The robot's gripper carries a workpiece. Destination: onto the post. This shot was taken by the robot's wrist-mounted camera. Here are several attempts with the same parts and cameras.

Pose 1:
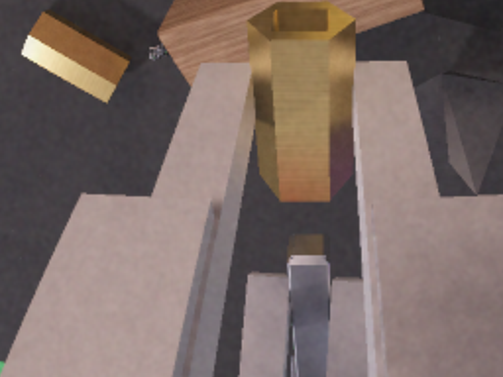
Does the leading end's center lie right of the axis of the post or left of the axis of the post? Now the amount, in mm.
0.0 mm
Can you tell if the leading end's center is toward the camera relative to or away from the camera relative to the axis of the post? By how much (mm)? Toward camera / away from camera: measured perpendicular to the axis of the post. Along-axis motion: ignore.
0.0 mm
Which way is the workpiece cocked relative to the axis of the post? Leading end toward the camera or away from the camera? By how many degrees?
0°
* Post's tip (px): (308,245)
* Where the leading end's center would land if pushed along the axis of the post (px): (308,245)

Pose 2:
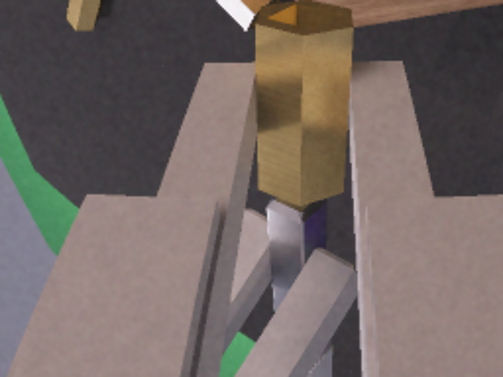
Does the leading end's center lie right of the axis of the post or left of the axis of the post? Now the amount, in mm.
1.5 mm right
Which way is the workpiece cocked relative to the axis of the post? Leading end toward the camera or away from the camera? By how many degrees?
3° toward
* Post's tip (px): (296,197)
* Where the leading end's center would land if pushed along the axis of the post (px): (302,197)

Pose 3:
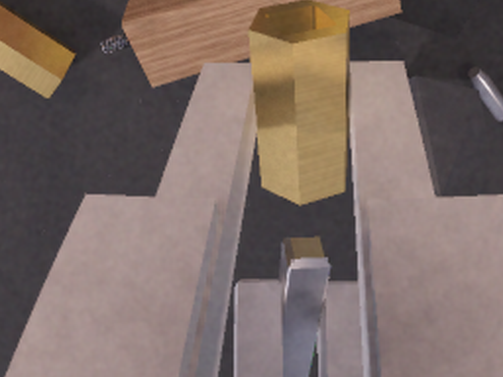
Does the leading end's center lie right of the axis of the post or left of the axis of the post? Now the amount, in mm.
3.3 mm left
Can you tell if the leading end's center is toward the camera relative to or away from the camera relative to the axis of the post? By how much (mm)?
4.3 mm away
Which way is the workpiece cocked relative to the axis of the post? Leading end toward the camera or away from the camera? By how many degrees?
2° away
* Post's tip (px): (307,247)
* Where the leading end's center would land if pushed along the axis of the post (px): (297,236)

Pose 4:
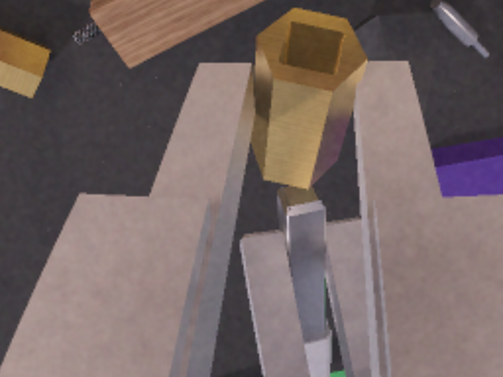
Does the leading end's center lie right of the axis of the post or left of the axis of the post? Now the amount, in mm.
1.8 mm left
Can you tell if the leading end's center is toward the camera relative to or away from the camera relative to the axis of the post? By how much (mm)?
0.3 mm toward
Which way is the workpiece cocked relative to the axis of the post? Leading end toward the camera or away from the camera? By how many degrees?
20° away
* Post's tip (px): (300,194)
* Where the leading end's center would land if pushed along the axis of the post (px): (295,194)

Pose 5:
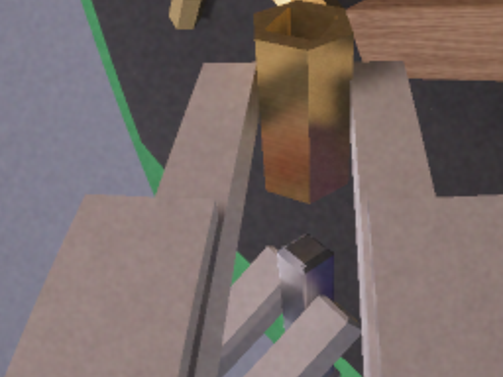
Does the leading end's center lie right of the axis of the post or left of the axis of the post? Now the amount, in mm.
0.8 mm right
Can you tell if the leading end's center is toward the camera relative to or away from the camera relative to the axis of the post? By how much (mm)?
3.8 mm away
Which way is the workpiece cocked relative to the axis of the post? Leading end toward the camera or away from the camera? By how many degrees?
3° away
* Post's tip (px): (305,248)
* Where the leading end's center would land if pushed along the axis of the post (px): (307,239)

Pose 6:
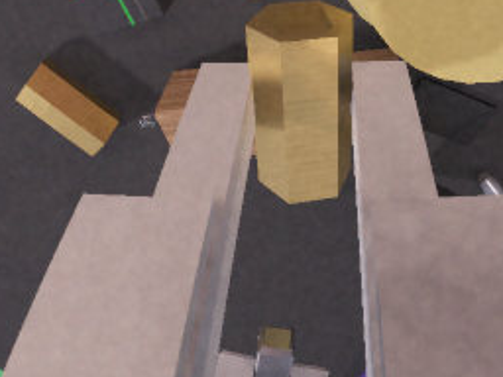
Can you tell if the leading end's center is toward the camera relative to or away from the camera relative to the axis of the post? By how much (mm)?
5.1 mm away
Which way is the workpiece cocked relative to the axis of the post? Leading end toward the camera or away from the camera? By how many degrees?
1° away
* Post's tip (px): (277,338)
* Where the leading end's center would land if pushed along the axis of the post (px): (277,326)

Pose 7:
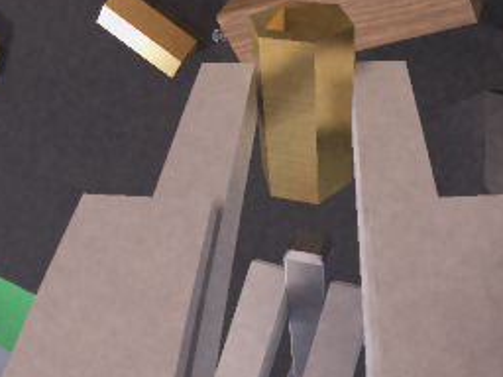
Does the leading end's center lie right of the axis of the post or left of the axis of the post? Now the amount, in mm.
0.0 mm
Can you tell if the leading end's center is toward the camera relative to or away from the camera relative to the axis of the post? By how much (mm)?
0.1 mm toward
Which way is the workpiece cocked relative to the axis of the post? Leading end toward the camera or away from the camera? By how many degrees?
0°
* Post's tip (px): (308,242)
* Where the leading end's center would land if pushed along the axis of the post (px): (308,242)

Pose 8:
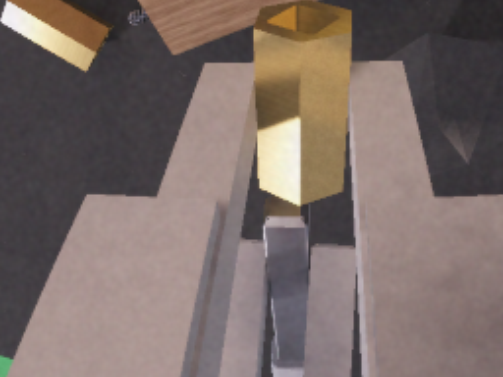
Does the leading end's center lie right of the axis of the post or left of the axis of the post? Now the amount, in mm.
5.1 mm right
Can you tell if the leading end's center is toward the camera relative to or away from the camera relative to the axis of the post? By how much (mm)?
0.6 mm away
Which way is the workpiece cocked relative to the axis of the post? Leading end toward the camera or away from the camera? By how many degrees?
0°
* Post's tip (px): (285,206)
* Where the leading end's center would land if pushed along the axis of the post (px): (303,204)
